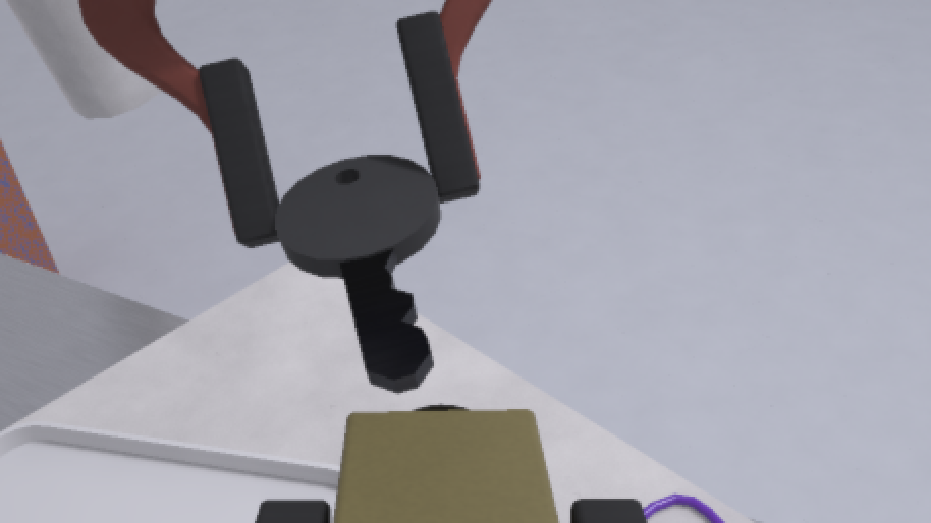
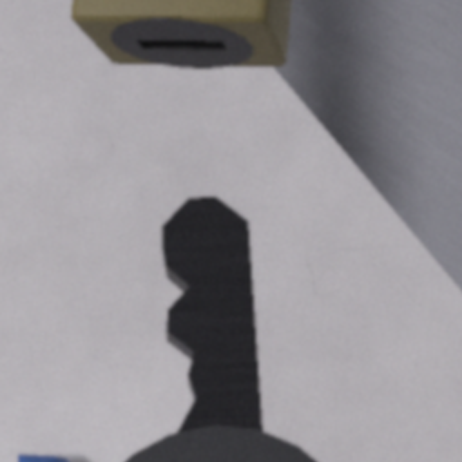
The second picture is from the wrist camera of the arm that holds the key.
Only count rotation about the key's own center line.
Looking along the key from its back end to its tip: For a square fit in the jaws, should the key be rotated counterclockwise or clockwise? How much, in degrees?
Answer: Clockwise, 0.3°
